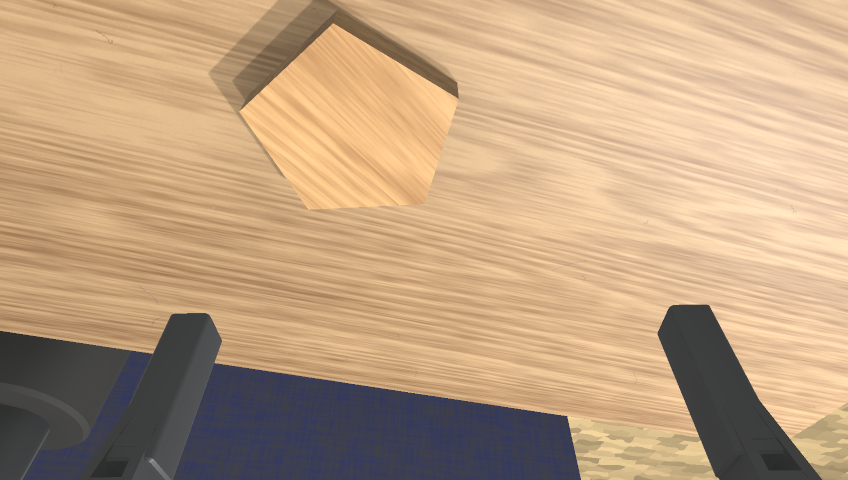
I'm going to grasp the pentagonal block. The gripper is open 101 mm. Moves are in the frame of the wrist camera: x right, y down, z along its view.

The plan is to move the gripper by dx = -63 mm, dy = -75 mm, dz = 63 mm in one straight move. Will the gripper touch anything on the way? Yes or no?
No

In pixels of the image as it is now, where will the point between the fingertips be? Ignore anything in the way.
(252, 79)

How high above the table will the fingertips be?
22 mm

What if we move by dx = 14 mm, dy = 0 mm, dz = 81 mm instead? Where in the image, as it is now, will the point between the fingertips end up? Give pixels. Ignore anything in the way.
(468, 289)

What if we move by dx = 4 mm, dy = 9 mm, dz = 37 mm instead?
(447, 334)
